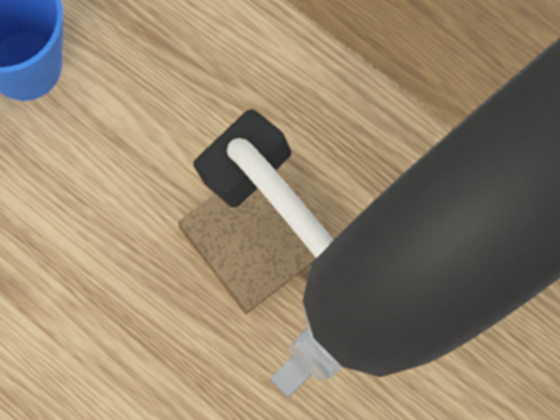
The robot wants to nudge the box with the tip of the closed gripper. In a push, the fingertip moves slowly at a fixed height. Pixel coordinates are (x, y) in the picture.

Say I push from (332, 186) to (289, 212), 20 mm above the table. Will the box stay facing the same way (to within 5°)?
Yes.
